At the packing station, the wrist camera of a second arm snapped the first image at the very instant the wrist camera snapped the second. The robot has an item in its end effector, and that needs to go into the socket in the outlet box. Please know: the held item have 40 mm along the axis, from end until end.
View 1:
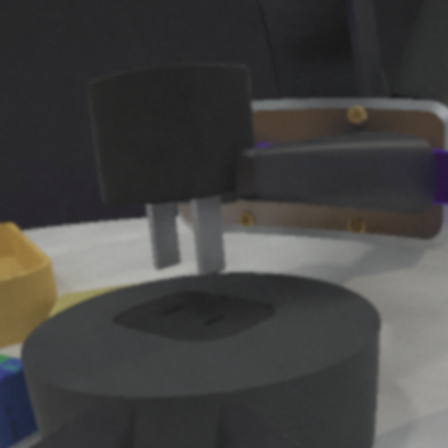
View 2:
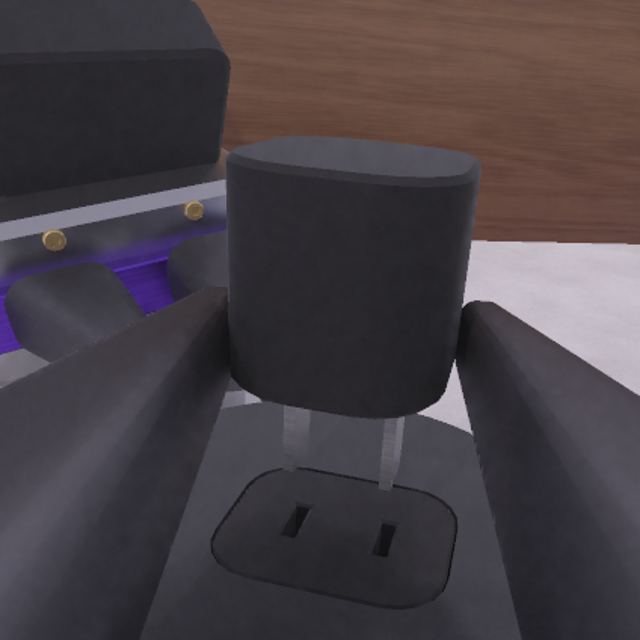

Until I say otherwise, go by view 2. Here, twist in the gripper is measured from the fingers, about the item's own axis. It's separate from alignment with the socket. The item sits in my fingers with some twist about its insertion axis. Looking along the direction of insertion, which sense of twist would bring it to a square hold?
Counterclockwise

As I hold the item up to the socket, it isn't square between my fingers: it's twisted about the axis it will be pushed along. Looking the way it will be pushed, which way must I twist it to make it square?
Counterclockwise
